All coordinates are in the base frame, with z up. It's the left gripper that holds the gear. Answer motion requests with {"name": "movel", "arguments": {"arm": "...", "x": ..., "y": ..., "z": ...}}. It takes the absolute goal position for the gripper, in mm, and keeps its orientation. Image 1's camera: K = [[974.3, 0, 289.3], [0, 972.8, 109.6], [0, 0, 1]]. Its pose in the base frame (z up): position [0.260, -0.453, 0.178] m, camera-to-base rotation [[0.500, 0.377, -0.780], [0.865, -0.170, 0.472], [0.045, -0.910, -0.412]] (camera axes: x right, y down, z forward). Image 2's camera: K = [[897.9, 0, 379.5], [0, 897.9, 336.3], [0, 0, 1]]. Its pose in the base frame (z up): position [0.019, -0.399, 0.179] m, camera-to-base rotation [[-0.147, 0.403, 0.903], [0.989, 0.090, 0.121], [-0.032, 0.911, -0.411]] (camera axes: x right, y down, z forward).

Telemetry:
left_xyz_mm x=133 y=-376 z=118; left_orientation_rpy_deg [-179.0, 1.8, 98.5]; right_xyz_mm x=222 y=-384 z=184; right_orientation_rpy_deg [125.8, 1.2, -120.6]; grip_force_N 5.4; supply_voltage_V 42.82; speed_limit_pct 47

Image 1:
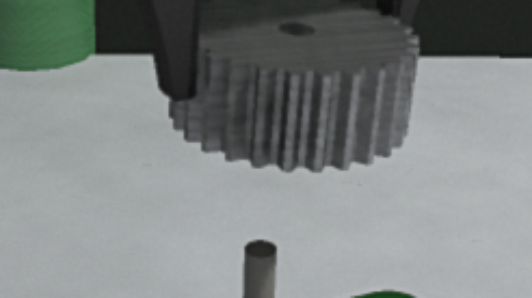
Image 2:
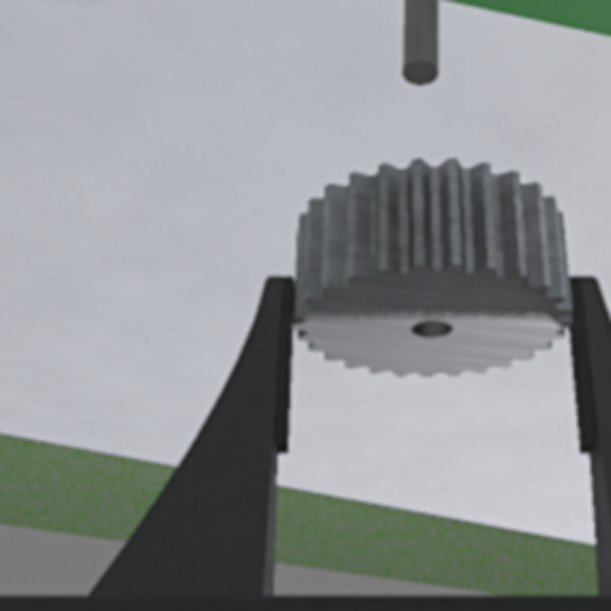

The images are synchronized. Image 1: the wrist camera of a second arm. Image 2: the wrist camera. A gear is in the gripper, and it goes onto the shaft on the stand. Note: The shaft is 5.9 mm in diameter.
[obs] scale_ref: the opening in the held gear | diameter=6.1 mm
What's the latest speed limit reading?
47%

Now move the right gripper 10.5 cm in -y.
{"name": "movel", "arguments": {"arm": "right", "x": 222, "y": -489, "z": 184}}
